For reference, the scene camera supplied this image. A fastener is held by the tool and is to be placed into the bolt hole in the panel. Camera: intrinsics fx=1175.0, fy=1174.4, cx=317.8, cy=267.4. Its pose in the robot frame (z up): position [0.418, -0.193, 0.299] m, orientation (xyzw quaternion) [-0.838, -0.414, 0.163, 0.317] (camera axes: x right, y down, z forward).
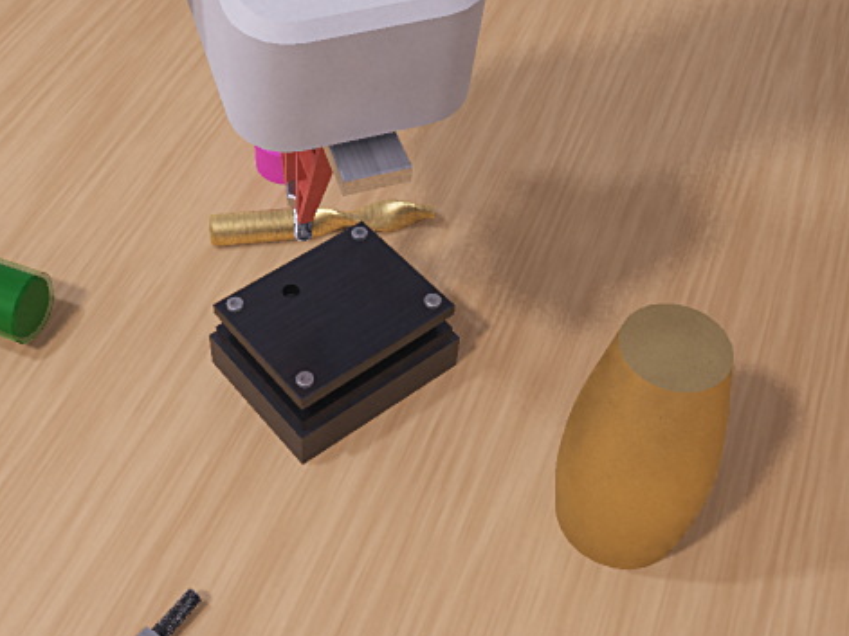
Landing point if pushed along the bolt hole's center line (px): x=304, y=288
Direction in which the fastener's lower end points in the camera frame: [0.02, 0.63, 0.77]

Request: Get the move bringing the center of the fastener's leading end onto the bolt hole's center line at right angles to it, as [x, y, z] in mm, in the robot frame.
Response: [-1.9, -4.5, 0.0]

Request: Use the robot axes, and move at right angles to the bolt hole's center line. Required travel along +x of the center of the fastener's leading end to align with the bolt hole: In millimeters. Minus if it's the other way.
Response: -1.9
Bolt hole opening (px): x=291, y=291

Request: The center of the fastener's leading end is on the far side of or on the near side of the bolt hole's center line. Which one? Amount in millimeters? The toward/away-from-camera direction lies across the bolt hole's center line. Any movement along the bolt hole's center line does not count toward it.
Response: Far side, 1.0 mm
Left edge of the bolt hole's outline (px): x=281, y=291
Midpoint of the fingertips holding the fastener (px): x=298, y=201

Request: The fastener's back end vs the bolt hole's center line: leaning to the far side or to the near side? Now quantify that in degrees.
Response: Hard to tell from this view: probably between 28° to the near side and 6° to the far side. I'd look again from closer, or from another side.

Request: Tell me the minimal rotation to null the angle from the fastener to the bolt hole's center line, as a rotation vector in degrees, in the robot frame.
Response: [-2, -2, 0]

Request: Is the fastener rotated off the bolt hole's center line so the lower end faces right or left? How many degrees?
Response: 0°
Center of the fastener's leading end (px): x=303, y=235
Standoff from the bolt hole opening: 26.7 mm
